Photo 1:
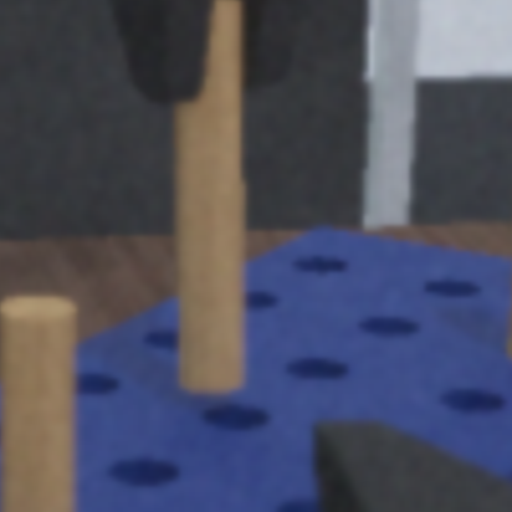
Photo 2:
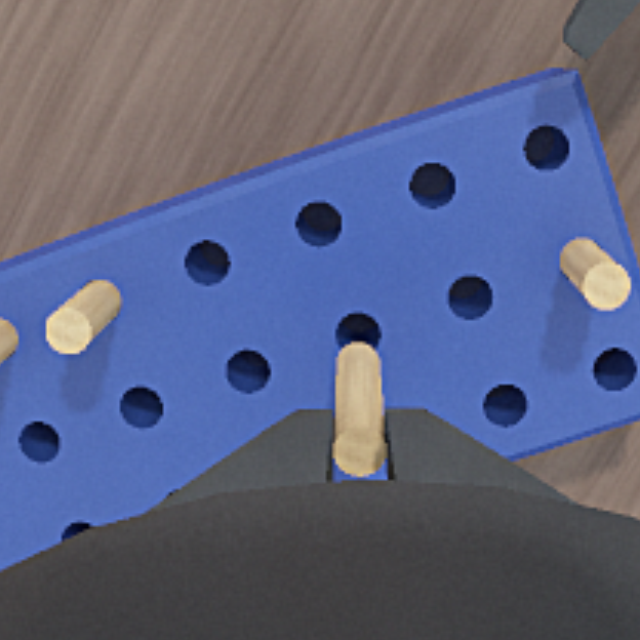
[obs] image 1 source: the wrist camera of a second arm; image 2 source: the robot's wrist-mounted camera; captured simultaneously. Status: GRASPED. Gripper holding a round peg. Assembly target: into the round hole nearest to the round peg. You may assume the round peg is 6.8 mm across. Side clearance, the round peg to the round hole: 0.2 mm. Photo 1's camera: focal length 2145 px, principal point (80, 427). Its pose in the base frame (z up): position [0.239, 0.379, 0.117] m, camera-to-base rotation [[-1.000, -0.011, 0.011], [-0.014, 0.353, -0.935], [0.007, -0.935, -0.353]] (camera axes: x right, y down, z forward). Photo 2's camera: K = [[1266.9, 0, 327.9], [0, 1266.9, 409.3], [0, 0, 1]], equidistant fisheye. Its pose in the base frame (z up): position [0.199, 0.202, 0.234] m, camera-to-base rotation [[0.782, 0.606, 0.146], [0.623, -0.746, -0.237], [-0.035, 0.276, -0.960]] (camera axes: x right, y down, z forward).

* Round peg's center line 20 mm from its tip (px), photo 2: (358, 402)
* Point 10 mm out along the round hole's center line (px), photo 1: (239, 326)
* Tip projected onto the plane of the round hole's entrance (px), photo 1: (210, 406)
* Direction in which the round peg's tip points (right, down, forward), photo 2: [0.02, -0.31, 0.95]
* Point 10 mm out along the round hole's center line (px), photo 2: (357, 349)
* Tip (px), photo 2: (358, 363)
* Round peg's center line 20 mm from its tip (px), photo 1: (209, 198)
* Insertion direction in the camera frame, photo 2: [0.04, -0.28, 0.96]
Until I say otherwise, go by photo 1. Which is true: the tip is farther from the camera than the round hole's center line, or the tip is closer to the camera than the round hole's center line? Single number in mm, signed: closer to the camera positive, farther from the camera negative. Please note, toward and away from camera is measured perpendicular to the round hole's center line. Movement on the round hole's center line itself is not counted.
-3.0
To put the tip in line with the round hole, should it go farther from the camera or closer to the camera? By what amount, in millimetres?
3.0 mm closer
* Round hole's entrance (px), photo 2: (358, 334)
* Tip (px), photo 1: (211, 382)
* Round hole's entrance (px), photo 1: (235, 417)
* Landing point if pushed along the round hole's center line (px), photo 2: (358, 359)
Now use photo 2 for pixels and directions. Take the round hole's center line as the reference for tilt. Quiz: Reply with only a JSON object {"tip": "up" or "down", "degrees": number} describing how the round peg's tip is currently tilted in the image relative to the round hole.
{"tip": "up", "degrees": 2}
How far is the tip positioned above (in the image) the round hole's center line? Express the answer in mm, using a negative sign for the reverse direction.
-4.0
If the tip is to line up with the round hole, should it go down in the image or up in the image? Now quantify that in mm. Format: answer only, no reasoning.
4.0 mm up
